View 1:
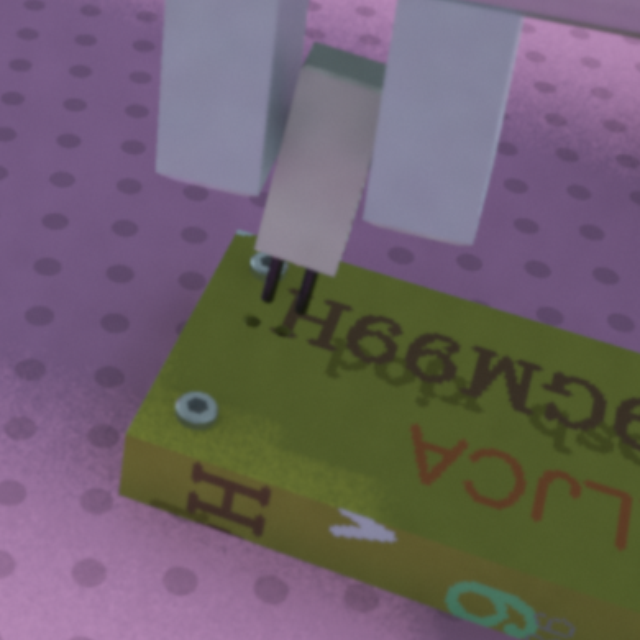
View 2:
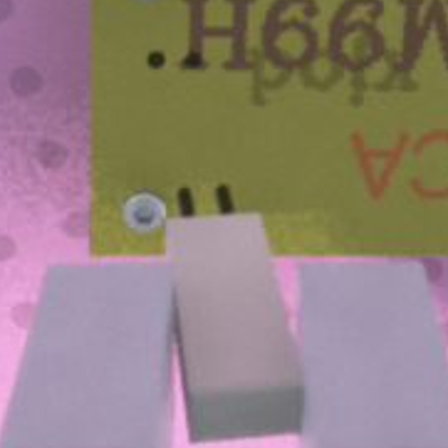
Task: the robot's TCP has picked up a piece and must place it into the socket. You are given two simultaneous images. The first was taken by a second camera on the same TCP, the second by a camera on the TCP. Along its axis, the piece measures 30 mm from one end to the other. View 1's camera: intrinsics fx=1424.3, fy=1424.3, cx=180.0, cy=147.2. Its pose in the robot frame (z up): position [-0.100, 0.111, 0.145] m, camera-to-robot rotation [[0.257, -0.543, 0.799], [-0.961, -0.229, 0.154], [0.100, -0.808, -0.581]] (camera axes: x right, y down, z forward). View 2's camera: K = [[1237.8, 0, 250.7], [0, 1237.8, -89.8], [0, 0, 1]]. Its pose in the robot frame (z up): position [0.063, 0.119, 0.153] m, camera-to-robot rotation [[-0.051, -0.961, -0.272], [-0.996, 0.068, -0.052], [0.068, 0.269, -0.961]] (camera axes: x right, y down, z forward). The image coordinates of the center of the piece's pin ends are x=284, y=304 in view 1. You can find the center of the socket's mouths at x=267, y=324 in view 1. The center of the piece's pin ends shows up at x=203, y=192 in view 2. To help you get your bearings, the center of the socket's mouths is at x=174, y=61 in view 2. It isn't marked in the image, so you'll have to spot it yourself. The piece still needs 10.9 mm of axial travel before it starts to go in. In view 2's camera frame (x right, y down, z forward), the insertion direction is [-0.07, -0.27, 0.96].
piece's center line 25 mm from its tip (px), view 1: x=340, y=107
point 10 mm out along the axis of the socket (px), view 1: x=280, y=254
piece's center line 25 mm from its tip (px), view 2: x=238, y=371
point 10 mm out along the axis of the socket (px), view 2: x=175, y=104
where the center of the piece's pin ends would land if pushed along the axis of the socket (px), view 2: x=200, y=139
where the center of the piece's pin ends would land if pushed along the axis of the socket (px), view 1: x=269, y=382
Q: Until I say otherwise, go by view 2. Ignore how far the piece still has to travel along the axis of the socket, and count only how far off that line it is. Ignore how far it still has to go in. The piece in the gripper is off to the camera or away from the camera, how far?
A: Away from the camera, 8.5 mm.
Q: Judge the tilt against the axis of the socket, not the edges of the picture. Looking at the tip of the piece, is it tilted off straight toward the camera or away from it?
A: Toward
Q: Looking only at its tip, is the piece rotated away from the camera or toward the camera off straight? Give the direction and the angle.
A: Toward the camera, 2°
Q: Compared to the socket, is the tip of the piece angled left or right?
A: Left.
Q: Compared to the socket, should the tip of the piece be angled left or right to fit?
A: Right.
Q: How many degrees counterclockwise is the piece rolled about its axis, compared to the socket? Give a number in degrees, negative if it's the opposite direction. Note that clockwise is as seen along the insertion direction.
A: +2
